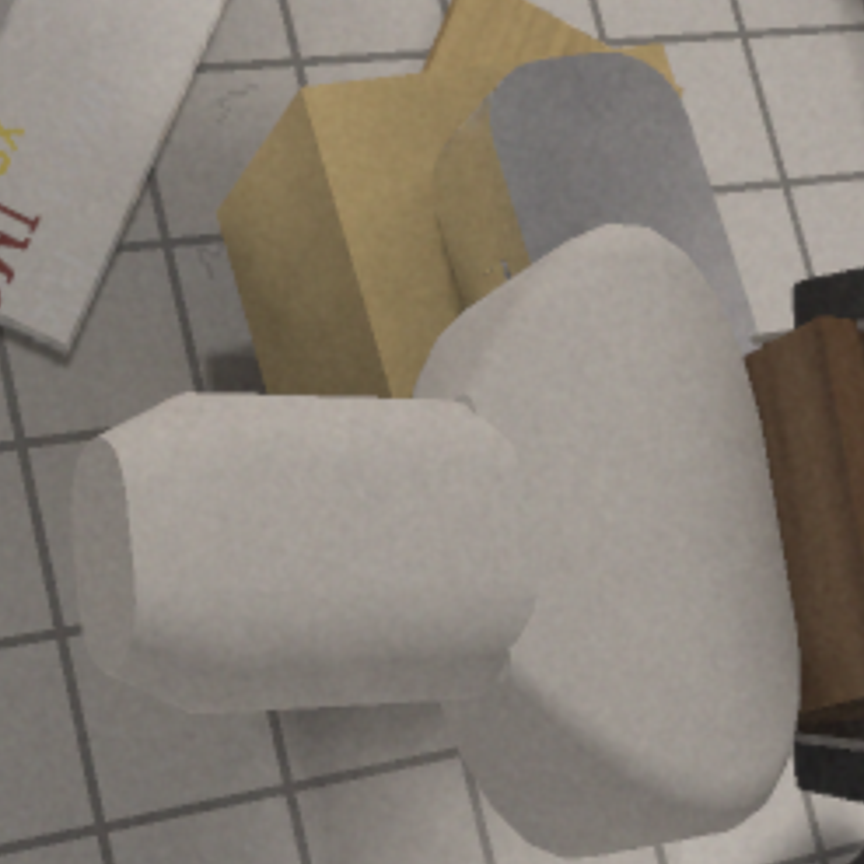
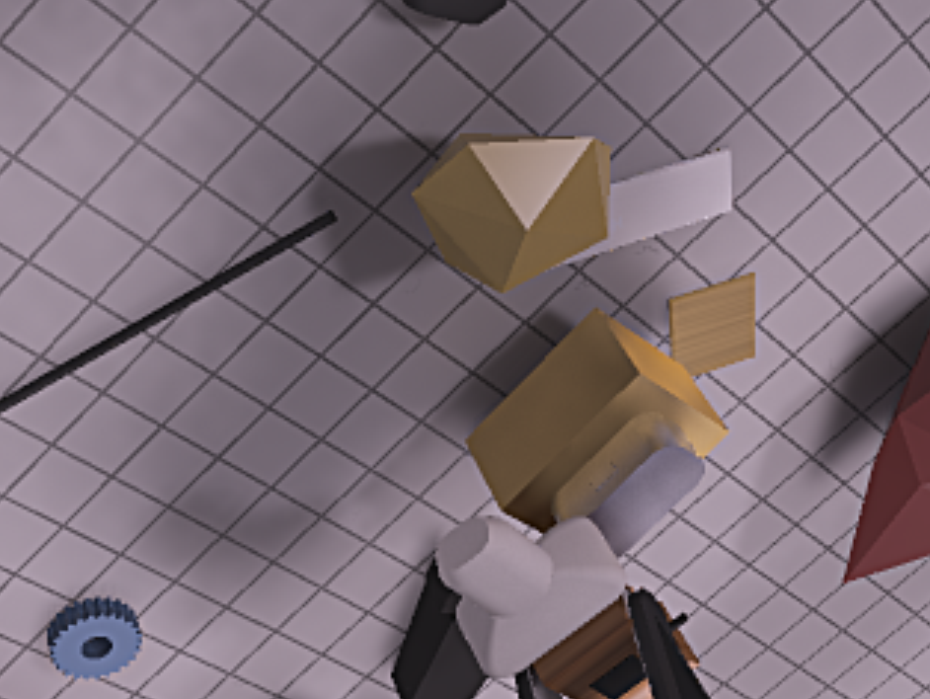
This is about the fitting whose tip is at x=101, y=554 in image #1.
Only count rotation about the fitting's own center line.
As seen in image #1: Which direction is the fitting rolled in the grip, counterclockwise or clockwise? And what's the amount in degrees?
14 degrees counterclockwise
